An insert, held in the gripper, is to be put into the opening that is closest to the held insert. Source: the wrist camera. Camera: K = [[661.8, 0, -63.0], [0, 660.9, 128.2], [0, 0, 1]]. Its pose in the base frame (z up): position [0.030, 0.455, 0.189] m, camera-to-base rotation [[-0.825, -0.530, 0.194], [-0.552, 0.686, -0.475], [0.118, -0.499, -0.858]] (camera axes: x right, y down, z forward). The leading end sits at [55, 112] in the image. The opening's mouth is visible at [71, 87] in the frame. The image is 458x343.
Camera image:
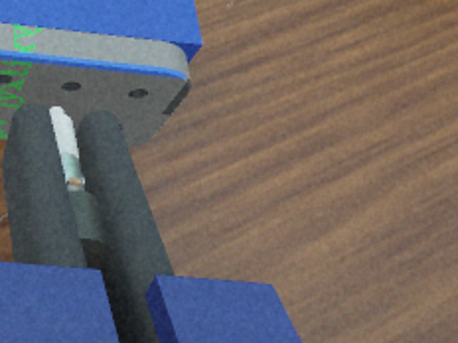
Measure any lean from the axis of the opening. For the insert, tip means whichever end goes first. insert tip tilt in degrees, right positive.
-4.2
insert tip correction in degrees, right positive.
4.2
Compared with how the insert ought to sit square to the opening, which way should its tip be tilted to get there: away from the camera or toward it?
Toward it
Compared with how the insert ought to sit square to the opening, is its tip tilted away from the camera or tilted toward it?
Away from the camera
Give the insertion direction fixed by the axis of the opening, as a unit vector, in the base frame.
[0.52, -0.85, 0.00]
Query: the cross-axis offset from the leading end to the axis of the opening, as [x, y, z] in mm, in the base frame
[-2.9, -1.8, 1.7]
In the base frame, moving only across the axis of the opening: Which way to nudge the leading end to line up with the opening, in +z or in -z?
+z
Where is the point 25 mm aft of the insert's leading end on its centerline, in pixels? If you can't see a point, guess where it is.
[68, 188]
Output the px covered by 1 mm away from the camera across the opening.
2.4
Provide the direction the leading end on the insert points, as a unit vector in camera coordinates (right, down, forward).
[0.04, -0.61, 0.79]
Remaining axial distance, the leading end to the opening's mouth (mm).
6.2 mm
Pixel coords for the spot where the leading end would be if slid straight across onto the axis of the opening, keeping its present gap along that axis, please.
[72, 110]
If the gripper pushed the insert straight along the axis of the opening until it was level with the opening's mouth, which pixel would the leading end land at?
[54, 89]
